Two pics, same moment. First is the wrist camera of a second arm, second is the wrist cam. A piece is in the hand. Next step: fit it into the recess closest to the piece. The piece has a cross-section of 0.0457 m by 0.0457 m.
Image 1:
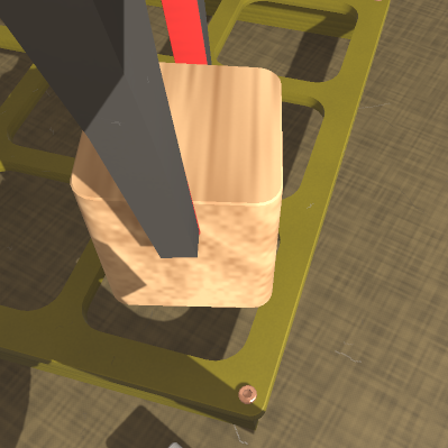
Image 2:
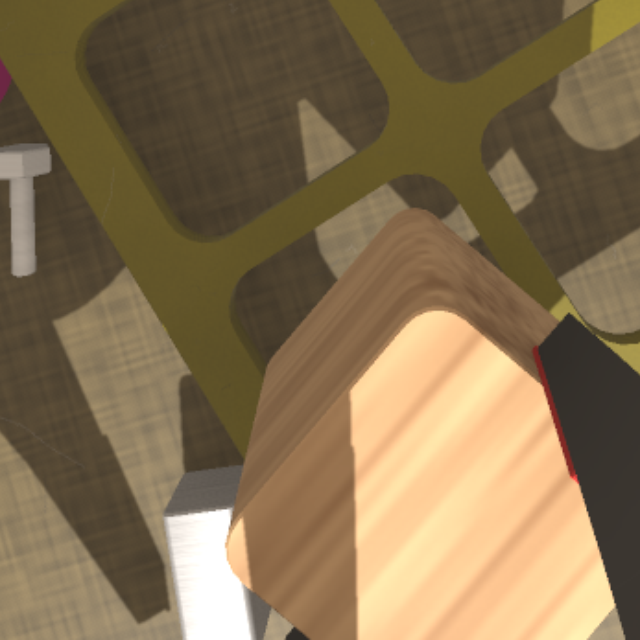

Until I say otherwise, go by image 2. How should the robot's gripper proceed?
Swing the piece's back end 5° left, pivoting on its leading end. Twist it 17° clockwise, as seen from its back end. Move the piece 6.8 mm left. Then guide it straight in.
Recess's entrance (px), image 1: (184, 271)
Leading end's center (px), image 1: (197, 241)
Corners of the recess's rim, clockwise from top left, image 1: (140, 190), (287, 223), (237, 368), (70, 323)
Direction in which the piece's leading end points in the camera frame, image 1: [-0.07, 0.51, 0.86]
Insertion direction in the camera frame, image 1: [0.01, 0.49, 0.87]
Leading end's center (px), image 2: (424, 365)
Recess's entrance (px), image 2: (390, 338)
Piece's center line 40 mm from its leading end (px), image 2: (447, 505)
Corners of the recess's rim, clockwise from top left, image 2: (211, 294), (428, 155), (575, 384), (351, 521)
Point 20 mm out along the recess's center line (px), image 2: (385, 385)
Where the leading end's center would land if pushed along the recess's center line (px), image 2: (424, 341)
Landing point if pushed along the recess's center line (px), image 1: (202, 260)
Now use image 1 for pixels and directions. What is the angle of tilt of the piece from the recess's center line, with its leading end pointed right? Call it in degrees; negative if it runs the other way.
-5
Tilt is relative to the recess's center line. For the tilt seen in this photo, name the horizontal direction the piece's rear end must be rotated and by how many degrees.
Left, 5°
